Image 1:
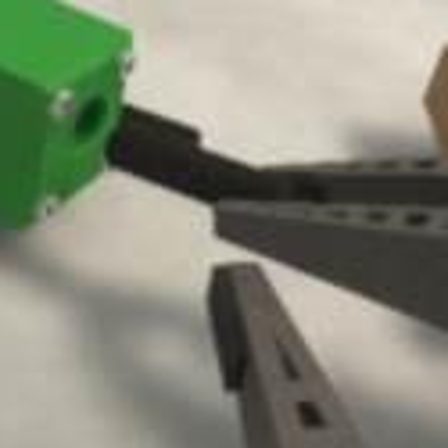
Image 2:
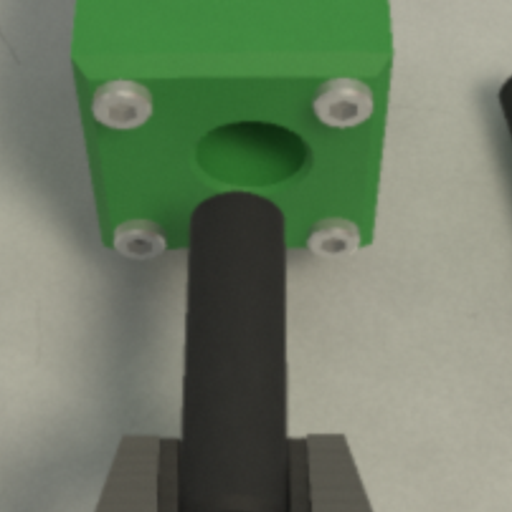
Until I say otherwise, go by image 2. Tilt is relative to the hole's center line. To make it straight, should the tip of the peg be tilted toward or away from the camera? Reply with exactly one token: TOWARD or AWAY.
TOWARD
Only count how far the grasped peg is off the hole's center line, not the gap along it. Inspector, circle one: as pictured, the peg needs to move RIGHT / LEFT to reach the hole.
Right
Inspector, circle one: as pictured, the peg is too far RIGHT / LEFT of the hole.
Left
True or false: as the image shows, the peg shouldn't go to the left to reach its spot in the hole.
True
